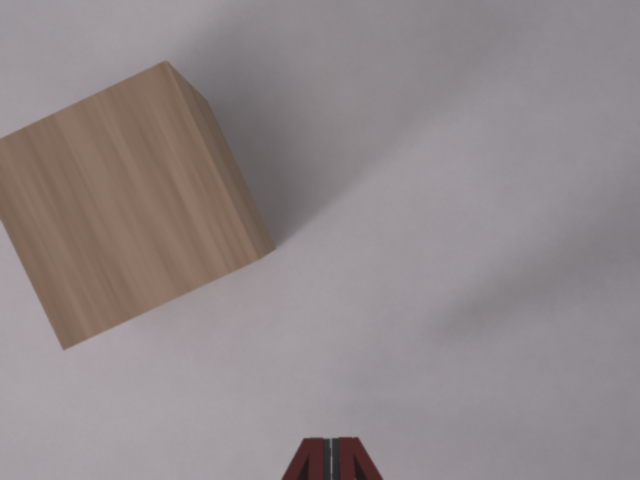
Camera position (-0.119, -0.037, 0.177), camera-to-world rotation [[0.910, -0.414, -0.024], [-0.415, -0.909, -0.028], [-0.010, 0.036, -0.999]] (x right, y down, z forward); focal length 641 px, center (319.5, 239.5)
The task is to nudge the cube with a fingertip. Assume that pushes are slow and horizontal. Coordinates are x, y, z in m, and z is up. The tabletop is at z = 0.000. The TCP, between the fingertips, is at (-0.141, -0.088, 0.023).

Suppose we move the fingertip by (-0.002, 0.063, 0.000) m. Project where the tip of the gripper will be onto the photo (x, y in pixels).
(216, 211)

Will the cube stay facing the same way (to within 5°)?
No.

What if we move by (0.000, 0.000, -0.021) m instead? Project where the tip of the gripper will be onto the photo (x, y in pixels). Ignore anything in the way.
(330, 418)

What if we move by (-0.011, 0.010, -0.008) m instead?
(273, 417)
